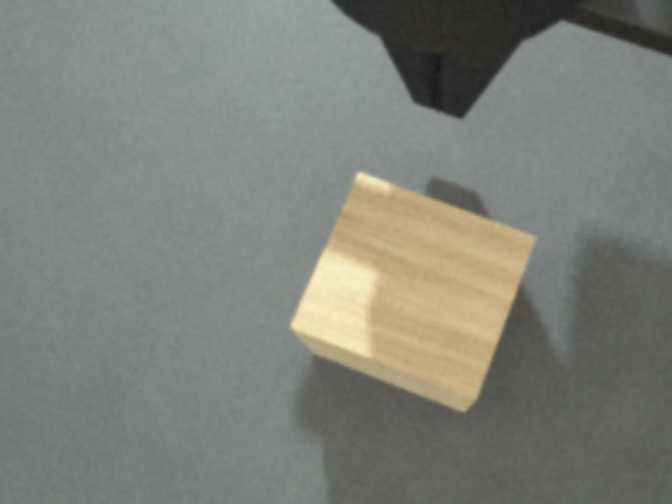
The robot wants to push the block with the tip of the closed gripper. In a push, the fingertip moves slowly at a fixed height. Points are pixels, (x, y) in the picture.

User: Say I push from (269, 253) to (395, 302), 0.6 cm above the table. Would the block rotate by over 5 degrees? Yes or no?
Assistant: No
